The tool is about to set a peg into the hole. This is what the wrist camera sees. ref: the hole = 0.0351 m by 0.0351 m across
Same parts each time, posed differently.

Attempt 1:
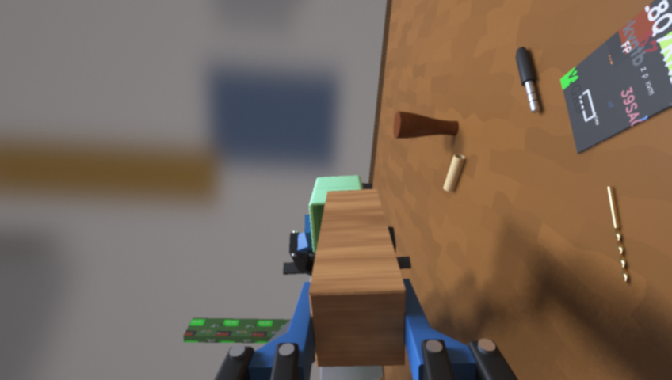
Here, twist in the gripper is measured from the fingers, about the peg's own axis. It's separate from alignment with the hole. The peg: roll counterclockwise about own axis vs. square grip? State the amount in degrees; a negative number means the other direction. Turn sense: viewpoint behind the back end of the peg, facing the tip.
0
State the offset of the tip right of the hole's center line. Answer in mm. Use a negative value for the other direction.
10
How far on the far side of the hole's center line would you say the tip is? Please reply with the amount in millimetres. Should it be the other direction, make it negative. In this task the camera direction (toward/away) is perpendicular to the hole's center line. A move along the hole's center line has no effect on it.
-12
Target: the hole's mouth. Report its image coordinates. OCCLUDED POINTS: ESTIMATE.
(338, 227)
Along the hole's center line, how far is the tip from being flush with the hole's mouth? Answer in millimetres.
1 mm

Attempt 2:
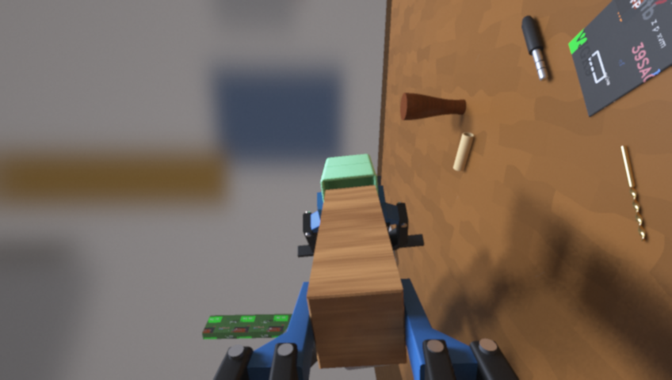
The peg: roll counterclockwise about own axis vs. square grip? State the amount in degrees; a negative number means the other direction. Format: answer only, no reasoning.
3
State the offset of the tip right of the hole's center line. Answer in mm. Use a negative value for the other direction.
1
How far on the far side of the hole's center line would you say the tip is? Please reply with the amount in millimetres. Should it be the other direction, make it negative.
2
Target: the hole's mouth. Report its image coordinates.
(351, 202)
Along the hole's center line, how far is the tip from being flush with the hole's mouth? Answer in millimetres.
9 mm

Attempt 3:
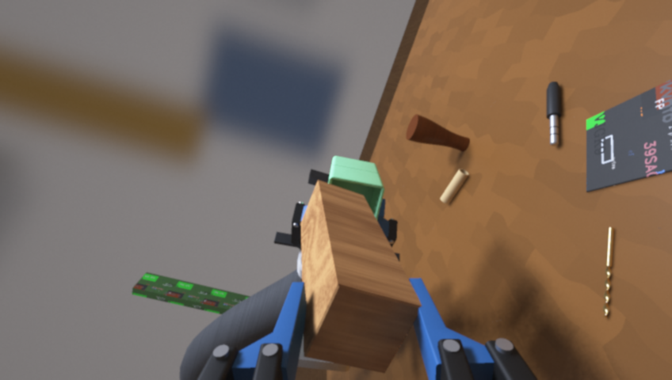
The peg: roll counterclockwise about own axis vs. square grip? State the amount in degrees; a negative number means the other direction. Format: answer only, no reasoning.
-26
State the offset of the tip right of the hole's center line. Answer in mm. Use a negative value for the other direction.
-14
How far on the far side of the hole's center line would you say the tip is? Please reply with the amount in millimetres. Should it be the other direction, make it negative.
-1
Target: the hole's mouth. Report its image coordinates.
(351, 207)
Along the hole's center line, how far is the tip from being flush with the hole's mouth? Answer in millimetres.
8 mm

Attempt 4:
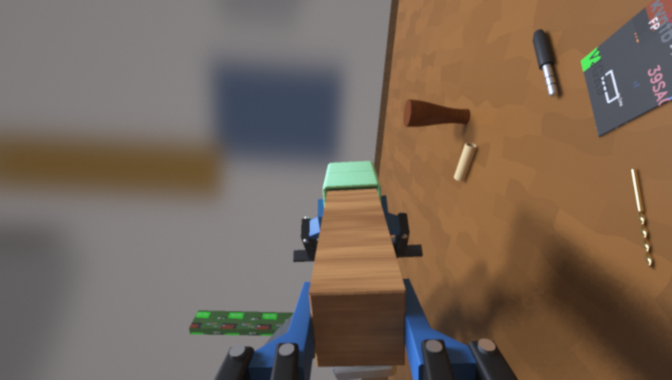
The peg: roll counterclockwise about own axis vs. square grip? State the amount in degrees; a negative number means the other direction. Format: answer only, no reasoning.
0
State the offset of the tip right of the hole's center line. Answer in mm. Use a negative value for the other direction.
0
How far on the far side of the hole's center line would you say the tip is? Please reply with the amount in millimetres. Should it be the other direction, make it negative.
0
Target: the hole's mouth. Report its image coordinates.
(352, 211)
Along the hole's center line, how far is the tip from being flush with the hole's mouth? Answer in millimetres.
1 mm

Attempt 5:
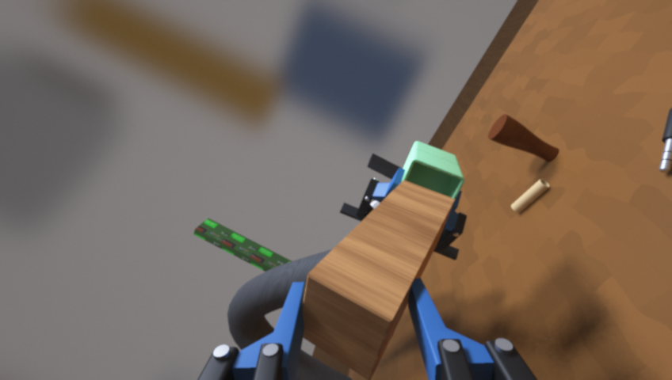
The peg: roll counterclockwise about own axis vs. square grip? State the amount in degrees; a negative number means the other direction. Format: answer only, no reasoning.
-15
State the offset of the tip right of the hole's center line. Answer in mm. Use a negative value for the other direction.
-4
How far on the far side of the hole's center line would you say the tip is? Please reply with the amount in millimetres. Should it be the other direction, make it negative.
2
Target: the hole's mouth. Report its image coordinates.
(427, 192)
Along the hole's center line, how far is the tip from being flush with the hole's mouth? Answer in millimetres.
31 mm

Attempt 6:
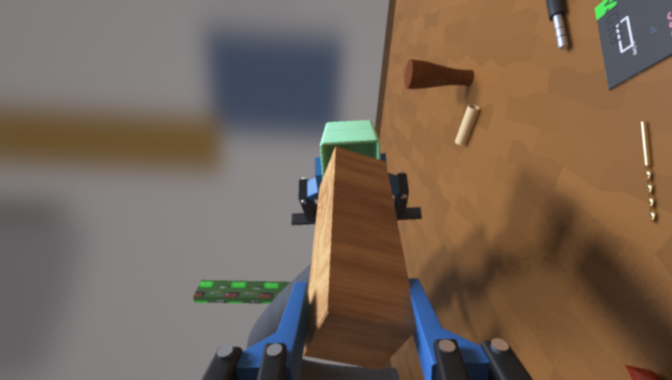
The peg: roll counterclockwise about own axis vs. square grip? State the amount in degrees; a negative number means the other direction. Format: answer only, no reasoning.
-23
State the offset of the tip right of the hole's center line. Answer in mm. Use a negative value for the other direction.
0
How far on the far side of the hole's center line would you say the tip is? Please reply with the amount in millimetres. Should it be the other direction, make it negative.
0
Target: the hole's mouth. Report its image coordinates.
(351, 169)
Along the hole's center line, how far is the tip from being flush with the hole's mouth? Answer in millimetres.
9 mm

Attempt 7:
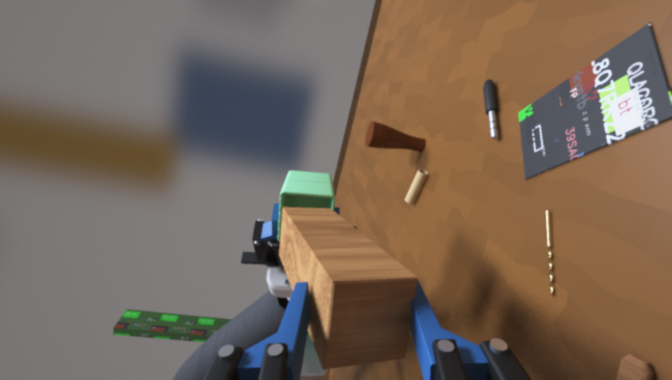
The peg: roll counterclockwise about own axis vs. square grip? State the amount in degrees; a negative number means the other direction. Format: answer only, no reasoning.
-10
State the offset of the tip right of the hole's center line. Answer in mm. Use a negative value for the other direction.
0
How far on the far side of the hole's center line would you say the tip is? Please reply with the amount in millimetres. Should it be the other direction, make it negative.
3
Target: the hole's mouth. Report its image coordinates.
(306, 219)
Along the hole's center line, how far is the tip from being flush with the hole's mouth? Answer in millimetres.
14 mm
